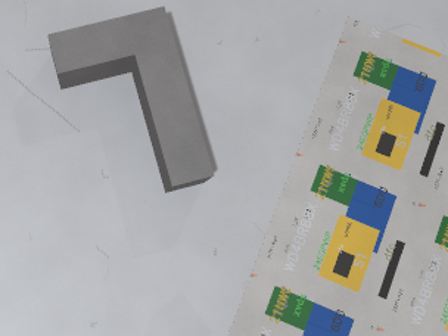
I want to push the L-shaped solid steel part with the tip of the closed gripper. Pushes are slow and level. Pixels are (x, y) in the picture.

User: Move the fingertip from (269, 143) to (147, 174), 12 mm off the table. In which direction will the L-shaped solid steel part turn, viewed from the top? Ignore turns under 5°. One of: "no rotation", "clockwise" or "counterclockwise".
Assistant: clockwise
